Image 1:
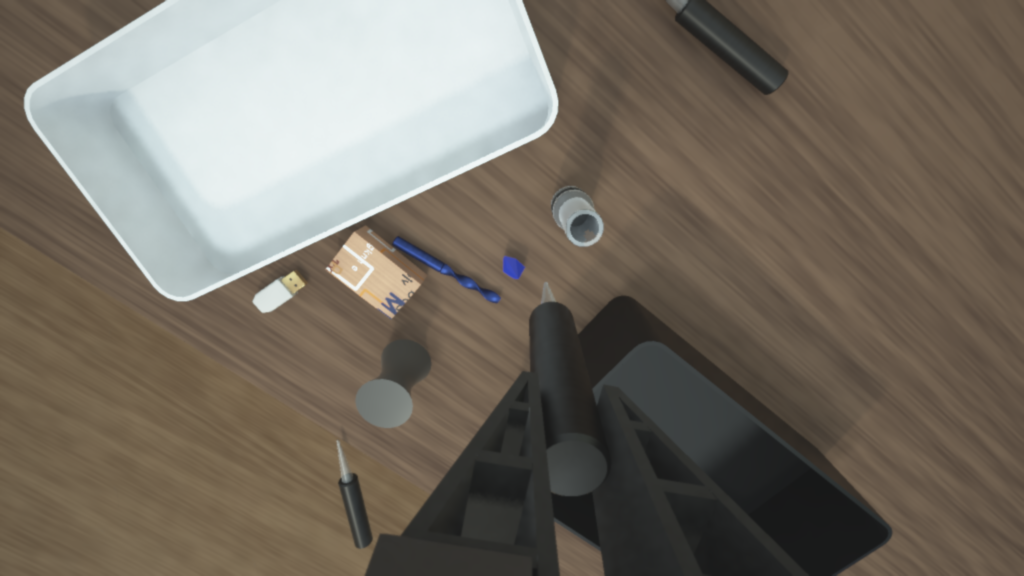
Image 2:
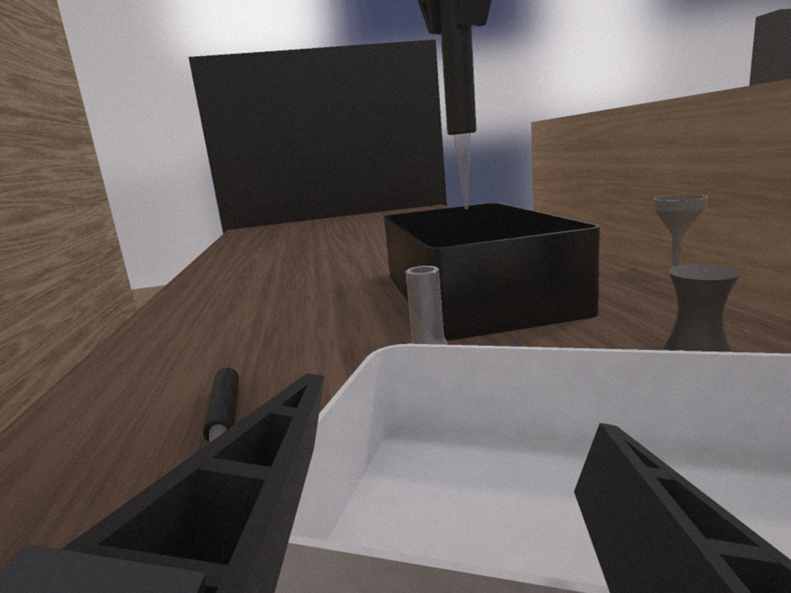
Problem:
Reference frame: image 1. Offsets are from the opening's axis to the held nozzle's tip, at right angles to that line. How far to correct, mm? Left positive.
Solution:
-20 mm
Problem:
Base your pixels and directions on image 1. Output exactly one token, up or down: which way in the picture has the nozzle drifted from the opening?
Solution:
down
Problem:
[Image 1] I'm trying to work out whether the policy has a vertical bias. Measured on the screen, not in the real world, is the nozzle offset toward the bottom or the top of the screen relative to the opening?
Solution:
Bottom
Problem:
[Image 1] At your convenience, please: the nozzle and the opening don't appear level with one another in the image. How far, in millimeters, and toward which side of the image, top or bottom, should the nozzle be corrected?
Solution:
Toward the top, 18 mm
